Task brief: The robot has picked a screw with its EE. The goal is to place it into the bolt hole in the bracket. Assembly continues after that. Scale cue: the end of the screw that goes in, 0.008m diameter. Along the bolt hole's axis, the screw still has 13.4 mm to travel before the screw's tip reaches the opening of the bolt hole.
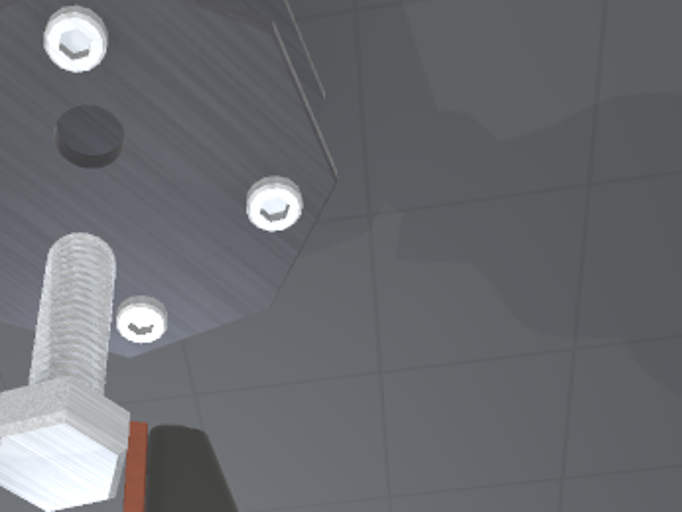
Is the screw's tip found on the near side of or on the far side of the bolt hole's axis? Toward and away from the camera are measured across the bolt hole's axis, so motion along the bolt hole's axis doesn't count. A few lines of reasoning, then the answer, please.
Tip at [82, 259], bolt hole at [89, 137]
Gap along the axis ≈ 13.4 mm
Pushed straight in, it lands at [90, 194]
Its miss has a component of 56.4 px to the far side
Scale that way ≈ 7.19 px/mm
Offset = 56.4 / 7.19 = 7.8 mm
Answer: Far side
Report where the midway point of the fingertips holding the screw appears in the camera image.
[61, 442]
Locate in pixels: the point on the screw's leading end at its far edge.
[78, 285]
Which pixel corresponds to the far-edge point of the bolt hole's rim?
[85, 168]
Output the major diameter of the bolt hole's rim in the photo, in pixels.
72 px
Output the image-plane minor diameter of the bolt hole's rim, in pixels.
63 px
